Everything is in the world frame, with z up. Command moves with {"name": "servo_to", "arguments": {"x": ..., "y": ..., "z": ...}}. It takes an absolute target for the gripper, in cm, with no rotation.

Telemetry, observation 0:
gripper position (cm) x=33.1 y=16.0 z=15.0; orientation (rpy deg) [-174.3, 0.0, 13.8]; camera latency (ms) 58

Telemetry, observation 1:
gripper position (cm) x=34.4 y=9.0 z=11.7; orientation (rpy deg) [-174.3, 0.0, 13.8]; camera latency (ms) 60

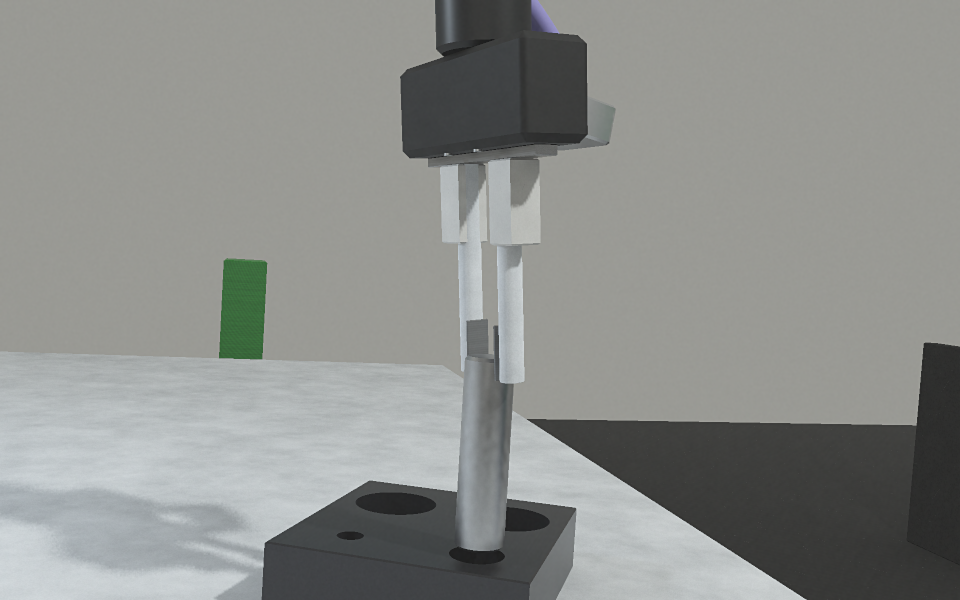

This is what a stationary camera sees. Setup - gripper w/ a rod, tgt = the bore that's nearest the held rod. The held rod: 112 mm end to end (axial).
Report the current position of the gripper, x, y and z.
x=34.4 y=9.0 z=11.7
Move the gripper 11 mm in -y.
{"name": "servo_to", "arguments": {"x": 34.4, "y": 7.9, "z": 11.7}}
